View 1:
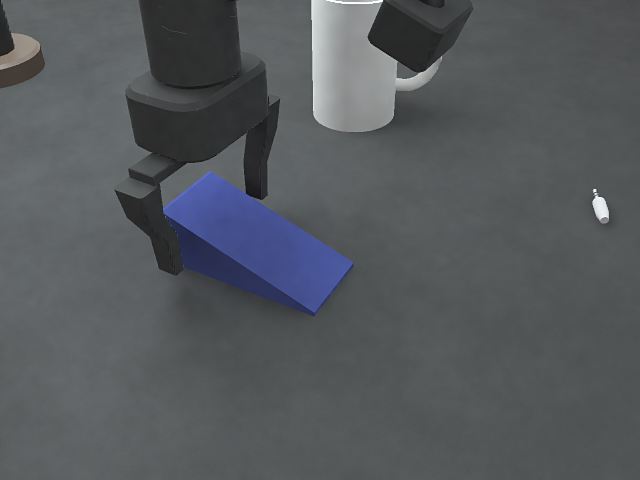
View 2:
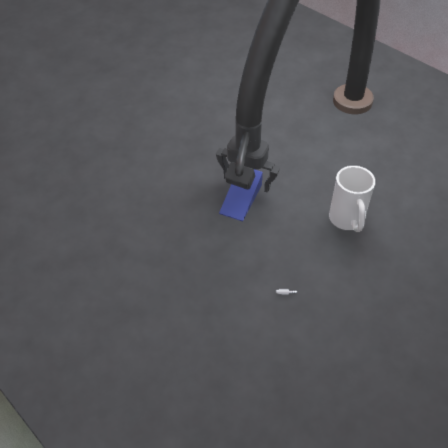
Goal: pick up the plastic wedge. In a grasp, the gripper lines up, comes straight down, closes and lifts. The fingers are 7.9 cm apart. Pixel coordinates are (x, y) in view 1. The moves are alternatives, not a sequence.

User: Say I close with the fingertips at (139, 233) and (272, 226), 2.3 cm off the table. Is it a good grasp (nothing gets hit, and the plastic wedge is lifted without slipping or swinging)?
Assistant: No

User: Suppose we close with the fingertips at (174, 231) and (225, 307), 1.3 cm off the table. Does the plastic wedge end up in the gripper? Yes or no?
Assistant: No

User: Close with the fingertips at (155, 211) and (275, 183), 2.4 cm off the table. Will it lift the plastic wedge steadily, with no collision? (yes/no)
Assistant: no

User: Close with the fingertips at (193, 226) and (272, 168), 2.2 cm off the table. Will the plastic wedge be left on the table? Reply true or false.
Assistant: true

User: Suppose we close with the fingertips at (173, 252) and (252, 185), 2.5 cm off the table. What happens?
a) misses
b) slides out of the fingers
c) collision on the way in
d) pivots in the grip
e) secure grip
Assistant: e

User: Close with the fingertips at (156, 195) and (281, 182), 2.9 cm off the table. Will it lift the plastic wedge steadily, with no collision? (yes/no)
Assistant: no
